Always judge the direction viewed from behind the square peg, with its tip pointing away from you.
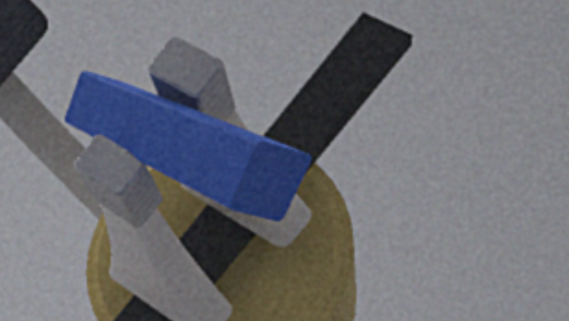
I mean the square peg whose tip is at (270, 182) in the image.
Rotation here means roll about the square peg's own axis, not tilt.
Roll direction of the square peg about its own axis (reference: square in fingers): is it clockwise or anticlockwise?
clockwise
